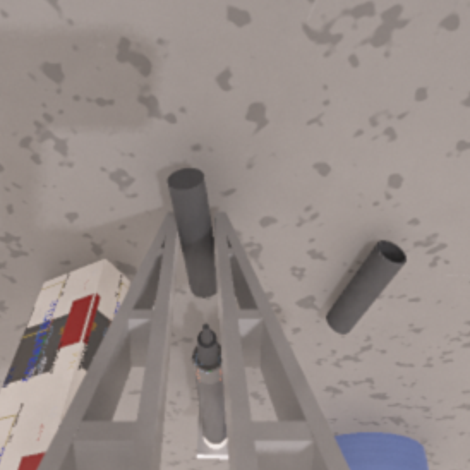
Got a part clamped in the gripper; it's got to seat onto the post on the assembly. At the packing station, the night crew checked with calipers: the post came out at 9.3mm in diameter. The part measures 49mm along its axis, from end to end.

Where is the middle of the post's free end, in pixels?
[205, 326]
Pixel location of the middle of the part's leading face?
[205, 285]
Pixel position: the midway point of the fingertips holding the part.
[196, 226]
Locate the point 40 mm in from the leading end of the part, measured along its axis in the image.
[190, 201]
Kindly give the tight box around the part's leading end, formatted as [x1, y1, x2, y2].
[190, 273, 221, 298]
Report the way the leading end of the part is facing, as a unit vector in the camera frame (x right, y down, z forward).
[0.13, 0.84, 0.52]
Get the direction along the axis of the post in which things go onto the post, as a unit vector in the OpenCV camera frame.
[0.06, 0.80, 0.59]
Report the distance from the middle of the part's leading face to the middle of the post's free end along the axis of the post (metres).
0.0257 m
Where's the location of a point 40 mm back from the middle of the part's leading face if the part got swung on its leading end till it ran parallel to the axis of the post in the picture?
[198, 207]
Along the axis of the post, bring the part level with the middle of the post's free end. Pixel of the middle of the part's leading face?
[208, 323]
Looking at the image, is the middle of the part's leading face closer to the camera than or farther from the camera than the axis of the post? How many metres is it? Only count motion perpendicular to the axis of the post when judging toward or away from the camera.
Farther, 0.0011 m
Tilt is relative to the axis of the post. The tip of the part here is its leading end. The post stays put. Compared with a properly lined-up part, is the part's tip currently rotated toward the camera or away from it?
The tip is rotated 5.1° toward the camera.
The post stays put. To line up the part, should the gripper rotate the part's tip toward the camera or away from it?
Rotate the tip 5.1° away from the camera.
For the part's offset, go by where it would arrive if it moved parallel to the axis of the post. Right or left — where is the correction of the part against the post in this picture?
Left
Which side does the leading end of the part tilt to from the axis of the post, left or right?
Right
